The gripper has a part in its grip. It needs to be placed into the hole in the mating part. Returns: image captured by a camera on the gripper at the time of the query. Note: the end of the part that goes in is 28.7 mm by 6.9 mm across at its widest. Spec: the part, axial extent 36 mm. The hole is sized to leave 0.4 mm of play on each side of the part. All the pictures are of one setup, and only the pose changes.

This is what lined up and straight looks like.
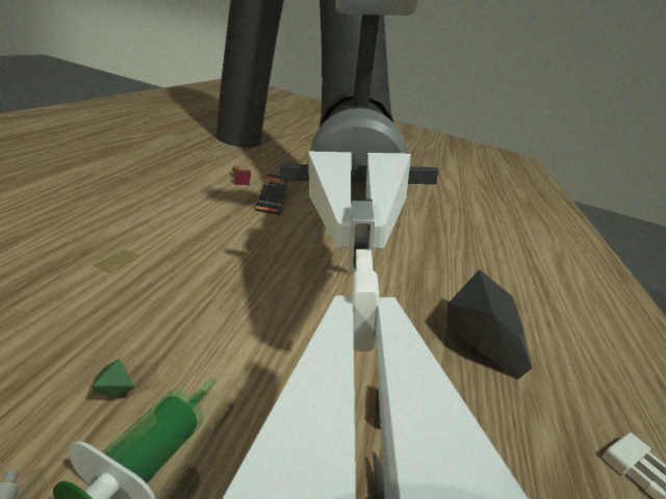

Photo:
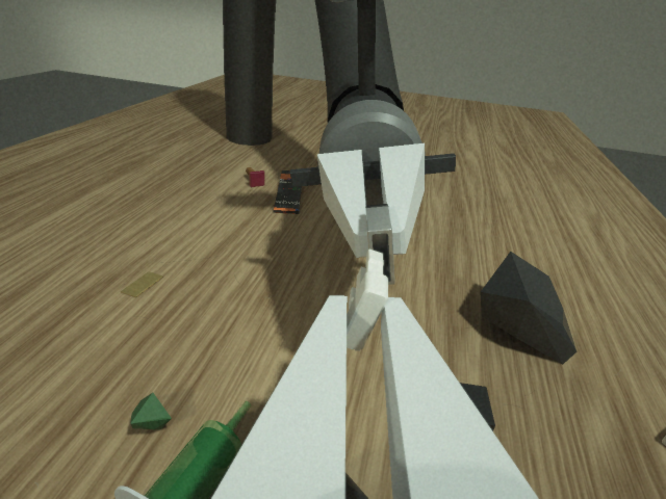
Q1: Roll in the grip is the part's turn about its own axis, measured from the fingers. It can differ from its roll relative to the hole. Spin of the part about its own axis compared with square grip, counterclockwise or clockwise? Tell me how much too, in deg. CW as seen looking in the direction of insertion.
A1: clockwise, 17°
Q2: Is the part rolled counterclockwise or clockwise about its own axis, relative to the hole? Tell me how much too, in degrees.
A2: clockwise, 25°
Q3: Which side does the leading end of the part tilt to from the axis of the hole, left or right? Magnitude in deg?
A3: right, 3°

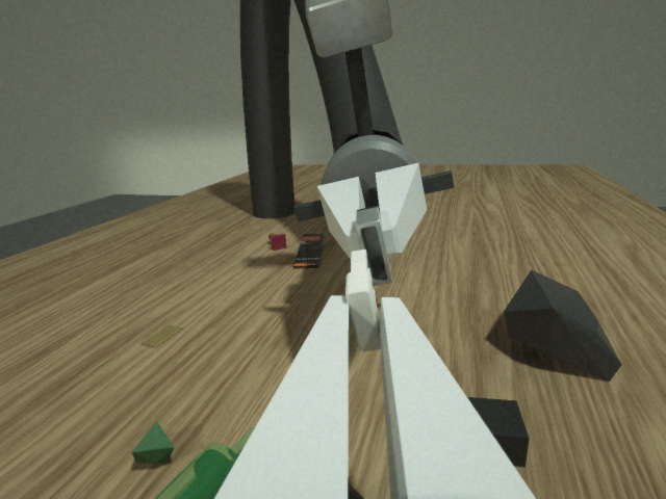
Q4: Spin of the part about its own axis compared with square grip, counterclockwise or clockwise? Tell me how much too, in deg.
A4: counterclockwise, 13°
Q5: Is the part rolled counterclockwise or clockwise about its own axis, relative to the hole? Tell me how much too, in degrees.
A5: clockwise, 2°
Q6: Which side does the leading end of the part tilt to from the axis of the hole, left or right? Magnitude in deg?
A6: left, 1°

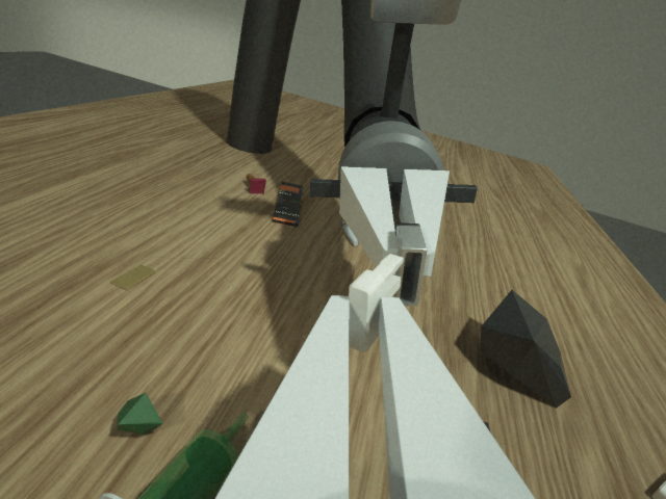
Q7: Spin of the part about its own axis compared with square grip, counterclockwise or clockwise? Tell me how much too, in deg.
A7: 0°
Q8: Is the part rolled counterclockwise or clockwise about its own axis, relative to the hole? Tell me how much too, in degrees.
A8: counterclockwise, 1°
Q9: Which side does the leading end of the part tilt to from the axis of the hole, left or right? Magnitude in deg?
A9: right, 28°

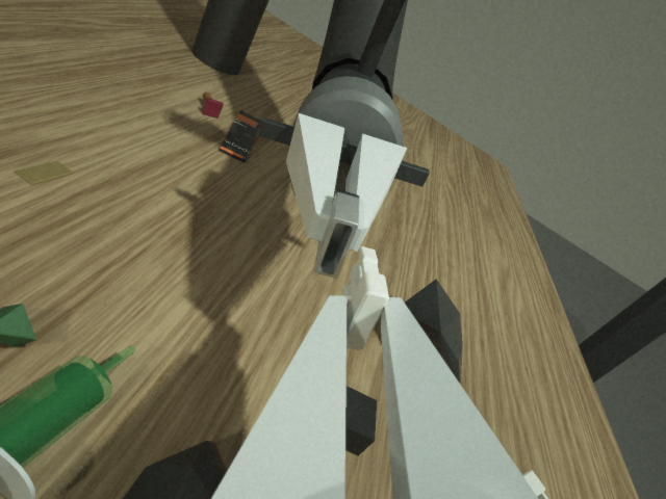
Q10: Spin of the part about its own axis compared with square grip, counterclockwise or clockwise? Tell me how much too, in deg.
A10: clockwise, 17°
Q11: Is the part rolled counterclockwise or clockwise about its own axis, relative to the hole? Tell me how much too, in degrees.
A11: clockwise, 1°
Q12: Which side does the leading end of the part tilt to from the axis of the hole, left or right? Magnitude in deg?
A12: left, 5°

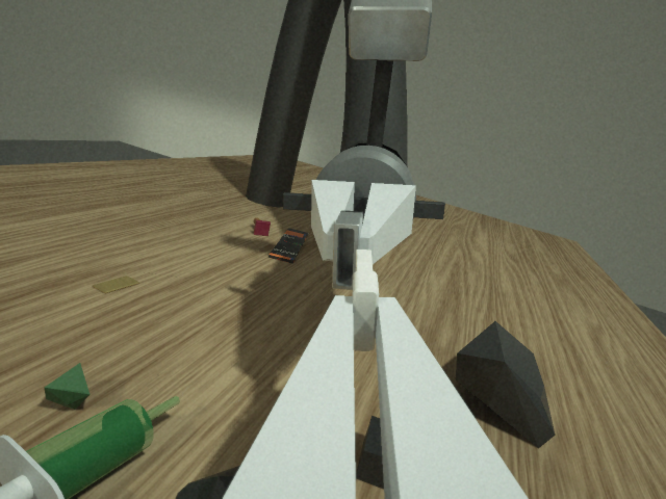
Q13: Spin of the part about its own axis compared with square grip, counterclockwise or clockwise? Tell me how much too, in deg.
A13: 0°
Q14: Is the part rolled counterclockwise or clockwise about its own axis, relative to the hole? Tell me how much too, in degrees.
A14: 0°
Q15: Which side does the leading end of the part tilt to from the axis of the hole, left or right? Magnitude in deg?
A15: left, 8°

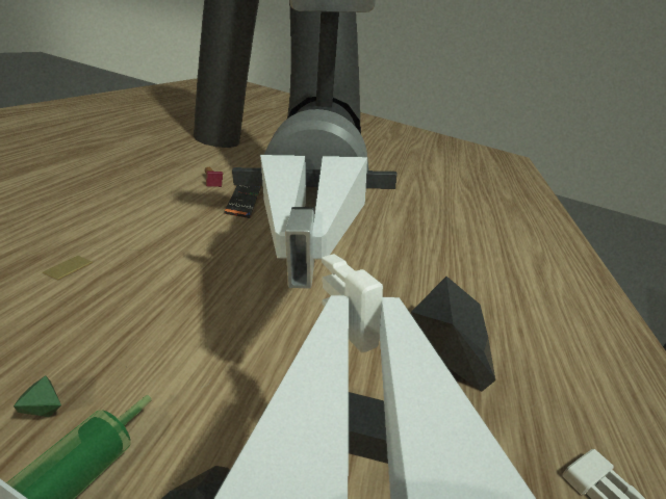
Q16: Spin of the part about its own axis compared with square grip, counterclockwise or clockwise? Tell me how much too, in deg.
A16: counterclockwise, 1°
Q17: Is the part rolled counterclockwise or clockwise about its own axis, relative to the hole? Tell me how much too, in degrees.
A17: 0°
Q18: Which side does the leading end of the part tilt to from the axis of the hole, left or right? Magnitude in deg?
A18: left, 32°

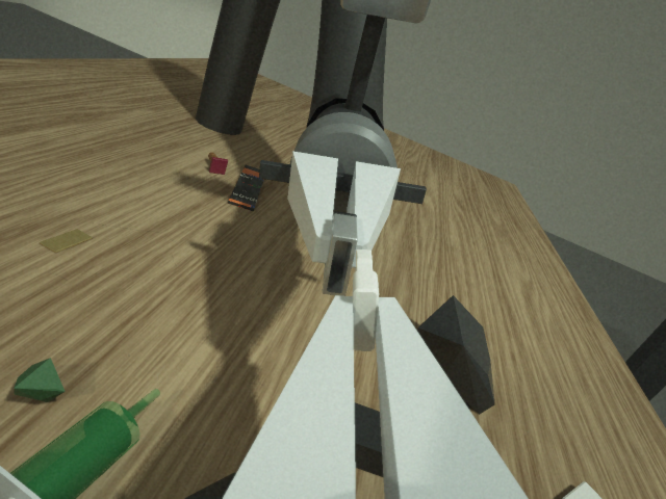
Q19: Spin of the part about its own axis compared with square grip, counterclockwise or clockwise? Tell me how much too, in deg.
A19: 0°
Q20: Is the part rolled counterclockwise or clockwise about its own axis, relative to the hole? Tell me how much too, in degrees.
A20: counterclockwise, 8°
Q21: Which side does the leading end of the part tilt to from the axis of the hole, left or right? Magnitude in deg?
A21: 0°
